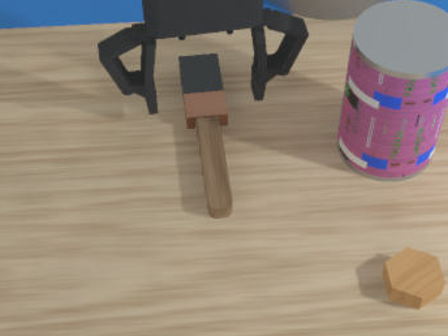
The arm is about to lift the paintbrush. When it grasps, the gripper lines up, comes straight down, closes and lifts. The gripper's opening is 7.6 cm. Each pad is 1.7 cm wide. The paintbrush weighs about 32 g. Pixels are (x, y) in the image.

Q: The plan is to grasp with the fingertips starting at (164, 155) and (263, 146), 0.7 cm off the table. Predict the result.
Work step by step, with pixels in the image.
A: Way in: clear.
The fingers overlap it by 0.5 cm from their tips.
Width at the pads: 1.7 cm
Once gripped, the pads press on it head-on.
Weight: about 32 g
Center of mass: (207, 122), 3.2 cm horizontally from the middle of where it's gripped
The pads can hold that.
Answer: It's held firmly, and lifts cleanly.
